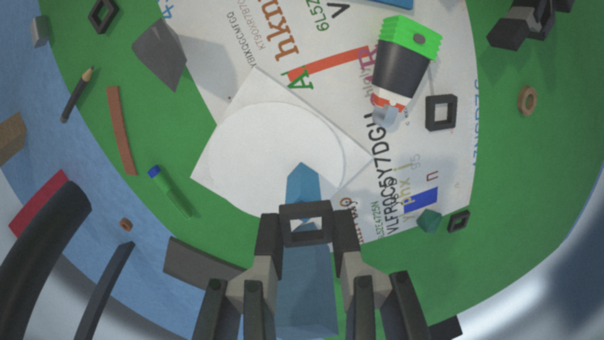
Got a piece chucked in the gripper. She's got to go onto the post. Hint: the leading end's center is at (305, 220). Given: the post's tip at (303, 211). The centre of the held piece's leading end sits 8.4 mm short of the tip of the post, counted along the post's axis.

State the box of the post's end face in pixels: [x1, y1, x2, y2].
[287, 199, 319, 222]

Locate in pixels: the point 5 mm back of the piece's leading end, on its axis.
(306, 226)

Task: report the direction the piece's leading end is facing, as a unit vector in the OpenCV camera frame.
[-0.09, -0.52, 0.85]

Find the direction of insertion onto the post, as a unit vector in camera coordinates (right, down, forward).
[-0.01, -0.54, 0.84]

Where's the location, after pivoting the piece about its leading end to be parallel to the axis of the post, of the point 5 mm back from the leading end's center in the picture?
(306, 227)

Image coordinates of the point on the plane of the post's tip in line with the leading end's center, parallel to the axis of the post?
(305, 209)

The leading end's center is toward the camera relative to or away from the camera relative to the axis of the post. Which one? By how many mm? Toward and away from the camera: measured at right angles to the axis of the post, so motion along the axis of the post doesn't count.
toward, 1.5 mm

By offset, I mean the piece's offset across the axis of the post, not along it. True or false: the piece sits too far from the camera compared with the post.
False

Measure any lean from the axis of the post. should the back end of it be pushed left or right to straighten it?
left

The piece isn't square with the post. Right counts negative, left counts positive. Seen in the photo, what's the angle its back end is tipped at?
-5°

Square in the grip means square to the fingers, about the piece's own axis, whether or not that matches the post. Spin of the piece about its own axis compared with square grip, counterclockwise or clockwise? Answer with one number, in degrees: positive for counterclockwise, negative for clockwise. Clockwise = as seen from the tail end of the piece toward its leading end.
0
